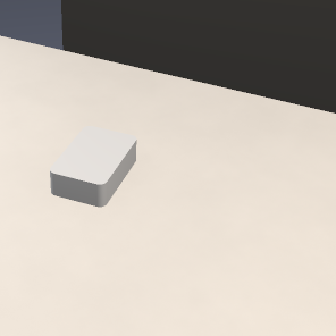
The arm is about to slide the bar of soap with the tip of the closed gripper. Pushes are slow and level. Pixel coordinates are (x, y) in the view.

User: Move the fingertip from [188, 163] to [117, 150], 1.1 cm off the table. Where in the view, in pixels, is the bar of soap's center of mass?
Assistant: [94, 164]

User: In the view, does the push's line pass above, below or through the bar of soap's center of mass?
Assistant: Above it

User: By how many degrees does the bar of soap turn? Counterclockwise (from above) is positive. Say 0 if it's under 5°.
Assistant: 22
